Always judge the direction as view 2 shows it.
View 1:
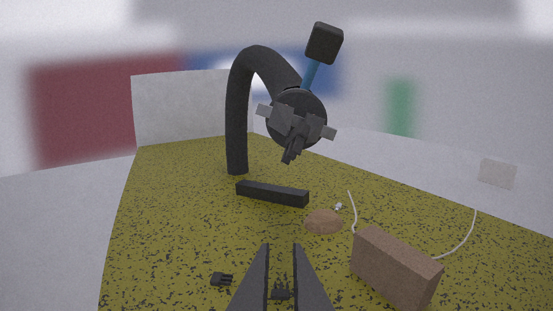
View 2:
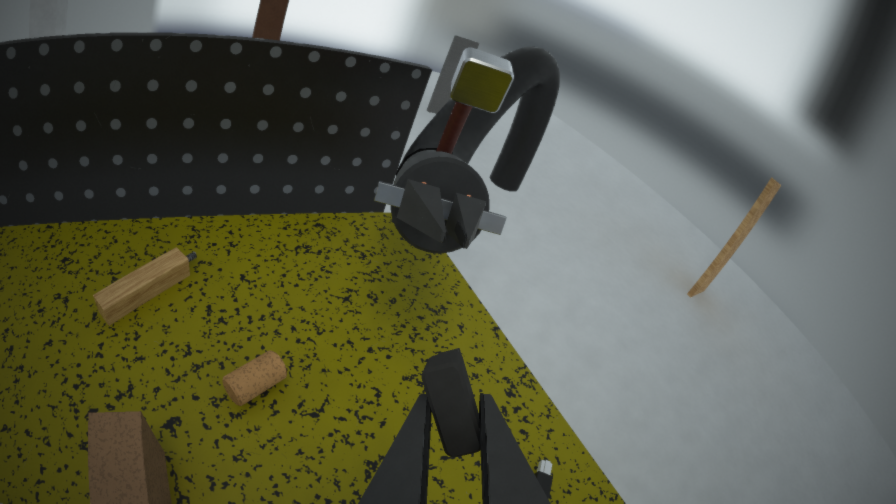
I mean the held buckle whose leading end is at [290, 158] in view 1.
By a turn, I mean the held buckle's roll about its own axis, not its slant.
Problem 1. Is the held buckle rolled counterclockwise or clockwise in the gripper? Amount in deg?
16° counterclockwise
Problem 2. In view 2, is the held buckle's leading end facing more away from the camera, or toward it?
away
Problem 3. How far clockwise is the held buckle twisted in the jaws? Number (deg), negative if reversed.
-16
